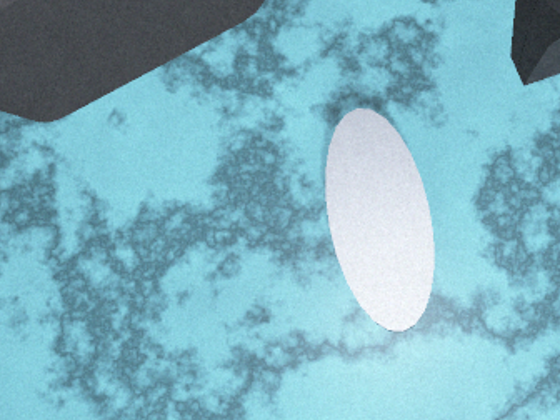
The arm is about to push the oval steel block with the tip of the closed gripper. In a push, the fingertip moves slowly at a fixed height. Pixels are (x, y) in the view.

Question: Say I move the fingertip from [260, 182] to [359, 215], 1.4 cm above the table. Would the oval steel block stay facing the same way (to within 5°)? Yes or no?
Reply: Yes
